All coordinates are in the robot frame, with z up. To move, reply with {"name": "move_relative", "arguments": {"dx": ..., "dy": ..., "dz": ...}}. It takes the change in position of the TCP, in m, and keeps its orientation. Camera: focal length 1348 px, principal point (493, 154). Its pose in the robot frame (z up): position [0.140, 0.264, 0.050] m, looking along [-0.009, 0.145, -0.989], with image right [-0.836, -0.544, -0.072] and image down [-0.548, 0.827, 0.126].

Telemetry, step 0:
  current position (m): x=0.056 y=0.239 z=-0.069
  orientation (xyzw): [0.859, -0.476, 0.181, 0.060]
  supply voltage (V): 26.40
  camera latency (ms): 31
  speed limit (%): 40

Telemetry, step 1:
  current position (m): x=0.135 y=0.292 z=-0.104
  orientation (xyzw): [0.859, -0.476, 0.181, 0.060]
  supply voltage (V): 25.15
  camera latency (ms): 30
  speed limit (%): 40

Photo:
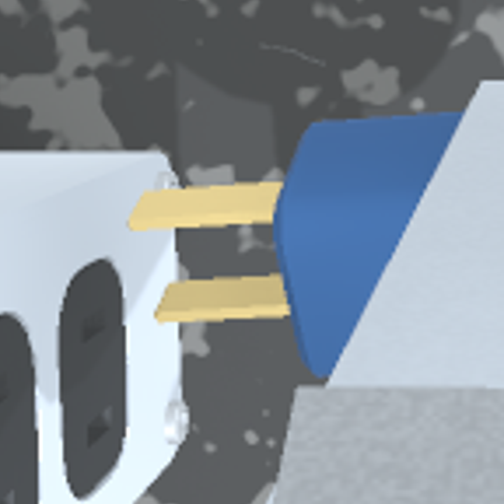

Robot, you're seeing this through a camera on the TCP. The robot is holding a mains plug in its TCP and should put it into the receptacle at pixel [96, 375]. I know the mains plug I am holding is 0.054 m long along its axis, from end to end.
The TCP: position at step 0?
x=0.056 y=0.239 z=-0.069
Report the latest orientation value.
[0.859, -0.476, 0.181, 0.060]
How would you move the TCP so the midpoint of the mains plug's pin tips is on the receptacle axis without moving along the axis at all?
{"name": "move_relative", "arguments": {"dx": -0.008, "dy": 0.013, "dz": -0.003}}
